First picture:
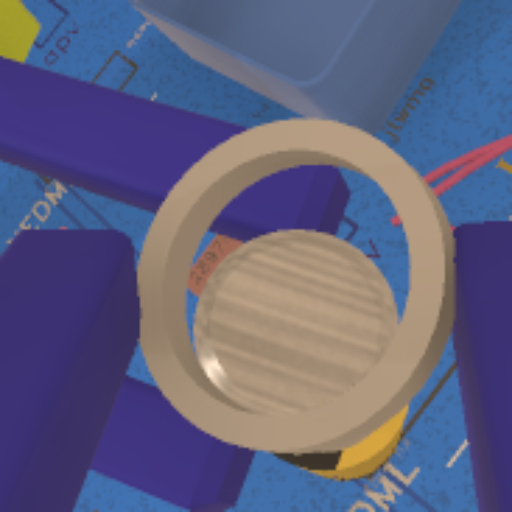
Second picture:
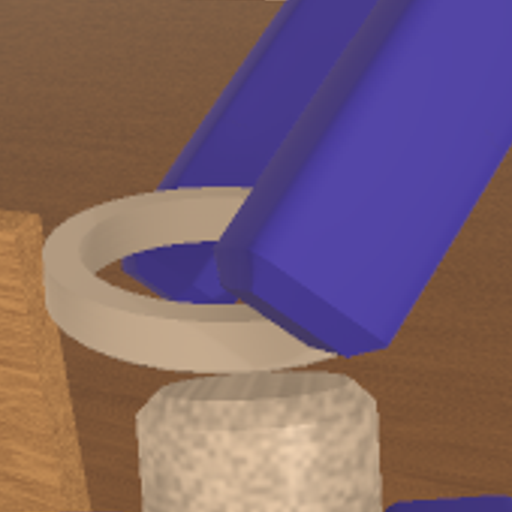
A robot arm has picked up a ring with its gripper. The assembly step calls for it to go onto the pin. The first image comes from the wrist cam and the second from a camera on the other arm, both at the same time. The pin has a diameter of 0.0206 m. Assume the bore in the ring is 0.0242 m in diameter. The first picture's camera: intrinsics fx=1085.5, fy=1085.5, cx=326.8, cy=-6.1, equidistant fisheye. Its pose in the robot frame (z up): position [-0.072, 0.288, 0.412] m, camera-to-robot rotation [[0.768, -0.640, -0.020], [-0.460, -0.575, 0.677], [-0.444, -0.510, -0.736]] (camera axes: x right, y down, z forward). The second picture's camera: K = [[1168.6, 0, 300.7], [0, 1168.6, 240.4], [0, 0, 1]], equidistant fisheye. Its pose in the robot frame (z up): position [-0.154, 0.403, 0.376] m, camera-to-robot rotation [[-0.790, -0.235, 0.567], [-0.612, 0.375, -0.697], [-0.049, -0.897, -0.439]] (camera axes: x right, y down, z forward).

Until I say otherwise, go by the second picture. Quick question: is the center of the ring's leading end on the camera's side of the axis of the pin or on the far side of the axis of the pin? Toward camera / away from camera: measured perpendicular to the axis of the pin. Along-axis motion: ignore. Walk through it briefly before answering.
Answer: Leading end at (222, 292), pin at (254, 384)
Gap along the axis ≈ 8.0 mm
Pushed straight on, it lands at (228, 385)
Its miss has a component of 1.1 px away from the camera
Scale that way ≈ 1.64 px/mm
Offset = 1.1 / 1.64 = 0.7 mm
Final answer: far side

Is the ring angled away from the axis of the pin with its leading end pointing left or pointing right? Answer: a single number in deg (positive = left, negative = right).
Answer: +3

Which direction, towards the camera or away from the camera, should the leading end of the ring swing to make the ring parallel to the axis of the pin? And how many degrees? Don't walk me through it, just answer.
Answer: 20° towards
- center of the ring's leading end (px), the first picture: (300, 289)
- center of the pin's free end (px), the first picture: (294, 325)
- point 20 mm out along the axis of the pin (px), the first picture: (274, 286)
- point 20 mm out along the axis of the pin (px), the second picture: (241, 150)
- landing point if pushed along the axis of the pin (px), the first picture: (306, 305)
